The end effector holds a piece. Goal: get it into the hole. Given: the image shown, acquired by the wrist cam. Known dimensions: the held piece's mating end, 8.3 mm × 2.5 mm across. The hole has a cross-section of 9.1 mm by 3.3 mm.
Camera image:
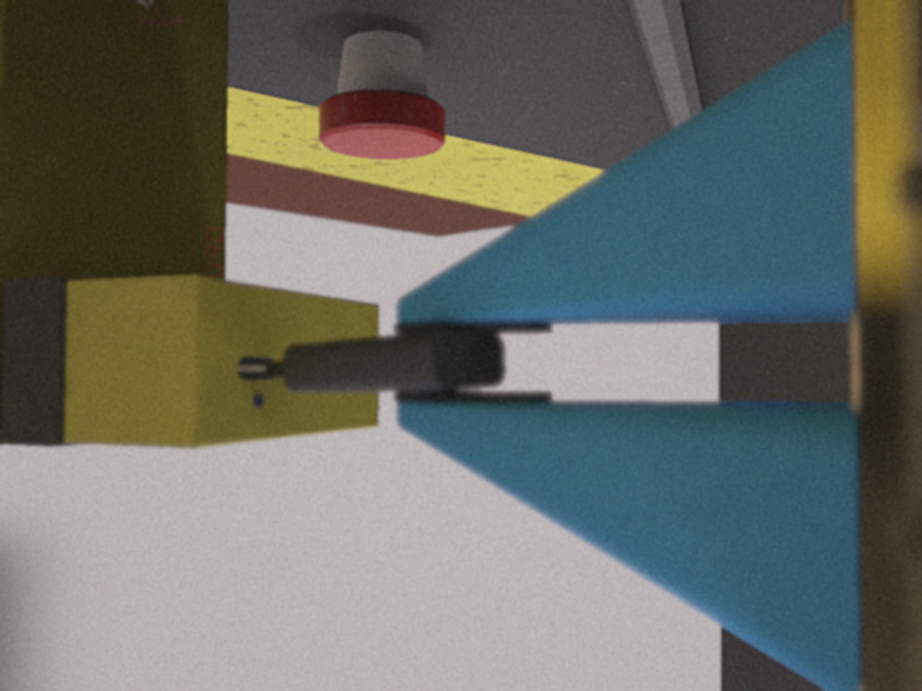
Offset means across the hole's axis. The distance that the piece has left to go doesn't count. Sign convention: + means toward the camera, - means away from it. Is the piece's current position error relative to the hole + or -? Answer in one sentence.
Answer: The error is -.
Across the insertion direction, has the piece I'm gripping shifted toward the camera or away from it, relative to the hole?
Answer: It has shifted away from the camera.
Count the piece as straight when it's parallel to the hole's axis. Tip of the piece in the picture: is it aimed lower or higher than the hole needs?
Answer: lower
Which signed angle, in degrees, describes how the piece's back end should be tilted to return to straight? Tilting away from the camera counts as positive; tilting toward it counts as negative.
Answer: +27°
